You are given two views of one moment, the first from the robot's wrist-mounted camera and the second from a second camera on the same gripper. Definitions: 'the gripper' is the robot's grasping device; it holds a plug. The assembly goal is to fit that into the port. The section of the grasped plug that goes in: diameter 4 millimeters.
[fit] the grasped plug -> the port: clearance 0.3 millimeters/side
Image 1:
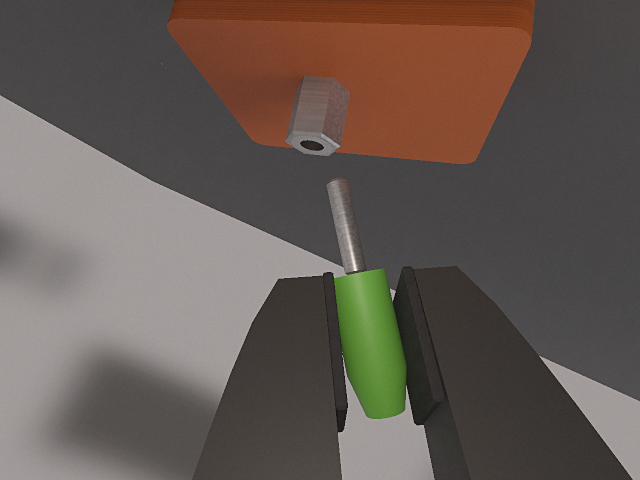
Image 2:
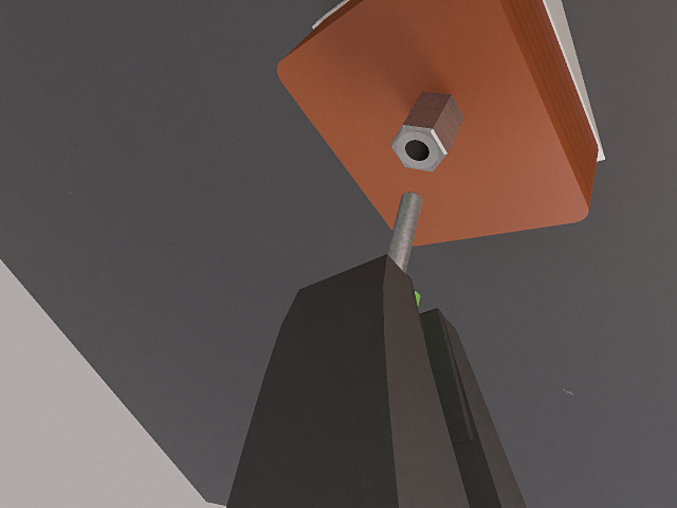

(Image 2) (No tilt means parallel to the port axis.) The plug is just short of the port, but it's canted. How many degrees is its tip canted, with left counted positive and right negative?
+13°
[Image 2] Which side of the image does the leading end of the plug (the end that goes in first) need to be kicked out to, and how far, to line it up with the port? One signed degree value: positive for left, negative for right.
-13°
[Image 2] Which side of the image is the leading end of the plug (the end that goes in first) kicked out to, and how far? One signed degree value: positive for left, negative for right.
13°
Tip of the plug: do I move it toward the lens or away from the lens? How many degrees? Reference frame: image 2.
Away from the lens, 18°
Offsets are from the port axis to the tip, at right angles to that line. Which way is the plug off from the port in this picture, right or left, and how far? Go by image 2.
Right, 3 mm
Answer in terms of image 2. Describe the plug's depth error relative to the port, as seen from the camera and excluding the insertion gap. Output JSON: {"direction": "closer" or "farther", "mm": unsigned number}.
{"direction": "farther", "mm": 5}
